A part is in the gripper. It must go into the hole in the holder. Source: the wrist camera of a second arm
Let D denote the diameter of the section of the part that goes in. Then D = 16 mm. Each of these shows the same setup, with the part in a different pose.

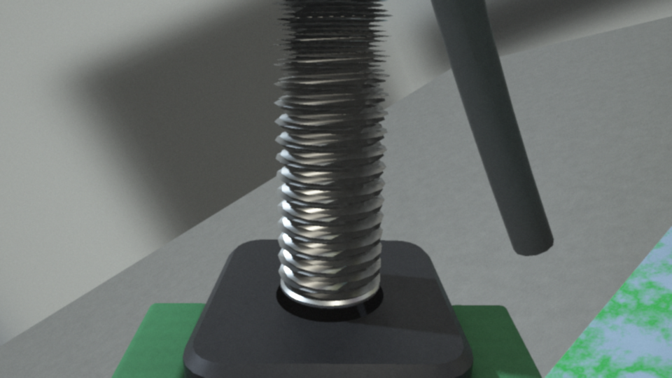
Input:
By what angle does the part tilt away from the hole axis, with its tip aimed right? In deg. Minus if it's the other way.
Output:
0
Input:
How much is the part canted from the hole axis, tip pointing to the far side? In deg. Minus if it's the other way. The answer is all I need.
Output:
0
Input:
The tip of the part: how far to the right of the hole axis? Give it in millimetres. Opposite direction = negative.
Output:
0.0
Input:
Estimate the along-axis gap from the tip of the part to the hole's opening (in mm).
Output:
1.4 mm

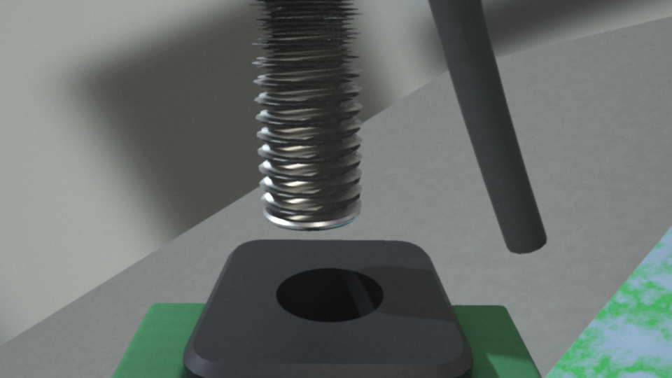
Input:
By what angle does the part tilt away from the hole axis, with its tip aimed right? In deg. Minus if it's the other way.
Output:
+1
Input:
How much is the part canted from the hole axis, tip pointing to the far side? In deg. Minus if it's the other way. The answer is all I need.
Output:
+1
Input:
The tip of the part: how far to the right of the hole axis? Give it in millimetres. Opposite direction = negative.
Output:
-2.8
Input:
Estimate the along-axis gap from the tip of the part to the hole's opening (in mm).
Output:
11.8 mm

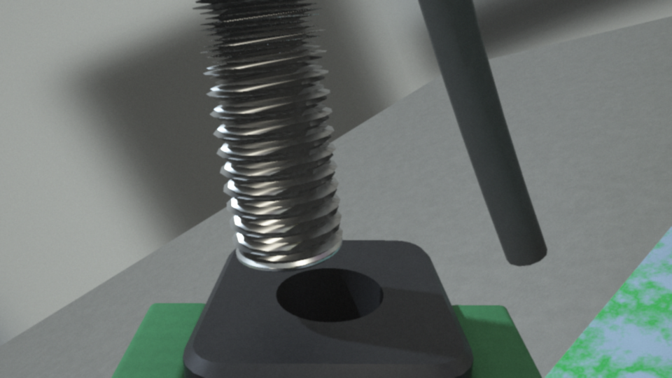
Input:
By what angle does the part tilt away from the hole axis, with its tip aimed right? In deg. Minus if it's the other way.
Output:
+6
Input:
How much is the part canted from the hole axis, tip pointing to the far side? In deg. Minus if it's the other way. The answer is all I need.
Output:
+1
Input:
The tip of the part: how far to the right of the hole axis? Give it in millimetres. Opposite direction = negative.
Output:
-6.0
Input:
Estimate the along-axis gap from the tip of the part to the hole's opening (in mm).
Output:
9.0 mm

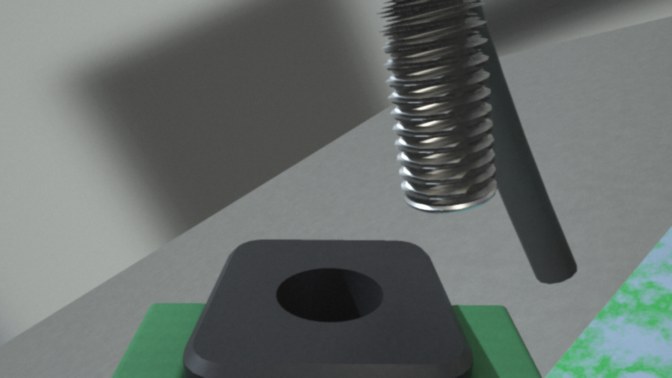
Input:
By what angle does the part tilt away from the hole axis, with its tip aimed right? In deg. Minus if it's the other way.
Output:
+10
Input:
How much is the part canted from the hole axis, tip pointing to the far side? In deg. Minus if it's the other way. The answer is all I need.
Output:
+6
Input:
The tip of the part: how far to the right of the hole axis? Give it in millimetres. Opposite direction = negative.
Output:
+18.5
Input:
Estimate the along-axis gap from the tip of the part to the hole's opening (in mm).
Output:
13.0 mm

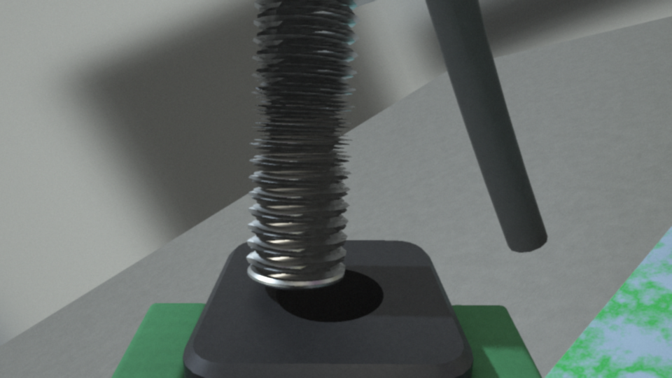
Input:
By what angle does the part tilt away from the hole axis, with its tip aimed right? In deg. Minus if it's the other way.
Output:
-3
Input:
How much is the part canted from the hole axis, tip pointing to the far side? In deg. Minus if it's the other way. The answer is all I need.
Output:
-10
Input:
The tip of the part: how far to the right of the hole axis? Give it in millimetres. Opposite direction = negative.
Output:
-5.3
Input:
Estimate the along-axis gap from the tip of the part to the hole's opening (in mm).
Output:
2.0 mm

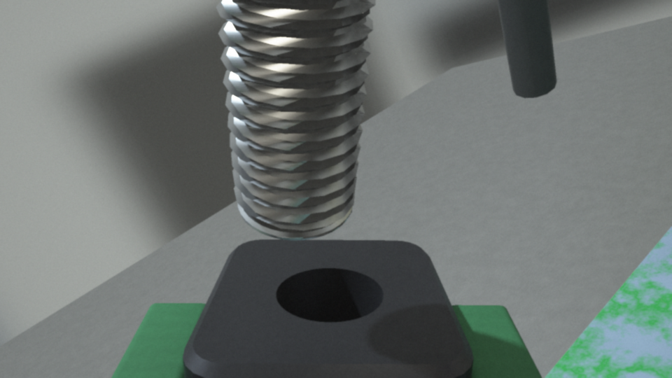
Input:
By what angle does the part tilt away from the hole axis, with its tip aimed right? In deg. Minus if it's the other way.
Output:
-2
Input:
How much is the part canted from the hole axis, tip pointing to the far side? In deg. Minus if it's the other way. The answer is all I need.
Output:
+21
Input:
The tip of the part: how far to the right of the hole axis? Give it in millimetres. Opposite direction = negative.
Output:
-4.9
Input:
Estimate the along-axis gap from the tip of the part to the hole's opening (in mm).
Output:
17.0 mm

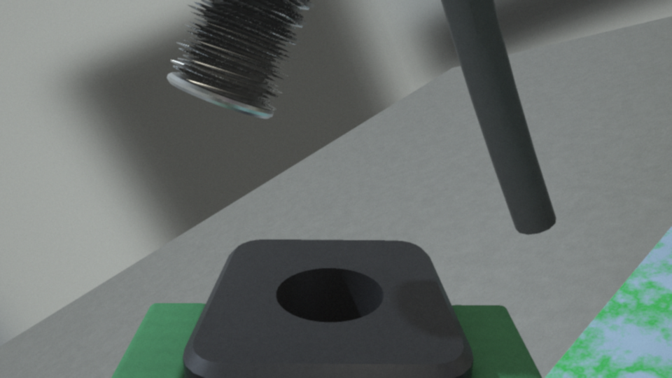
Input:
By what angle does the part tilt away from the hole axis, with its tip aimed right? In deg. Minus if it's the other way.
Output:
-21
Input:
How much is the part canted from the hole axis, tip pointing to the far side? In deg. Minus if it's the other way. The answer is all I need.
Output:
-3
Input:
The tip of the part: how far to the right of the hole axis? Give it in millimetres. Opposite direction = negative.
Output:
-15.5
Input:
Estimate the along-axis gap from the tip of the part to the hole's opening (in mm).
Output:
29.6 mm

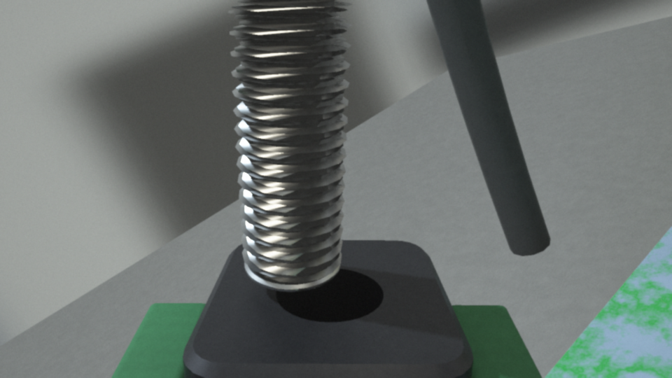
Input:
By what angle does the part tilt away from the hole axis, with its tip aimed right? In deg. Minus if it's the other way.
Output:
-1
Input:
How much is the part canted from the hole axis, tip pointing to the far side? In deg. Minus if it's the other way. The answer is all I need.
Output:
+7
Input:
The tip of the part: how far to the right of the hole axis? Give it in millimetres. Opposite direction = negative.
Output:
-5.9
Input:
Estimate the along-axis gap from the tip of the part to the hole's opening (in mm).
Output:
3.1 mm
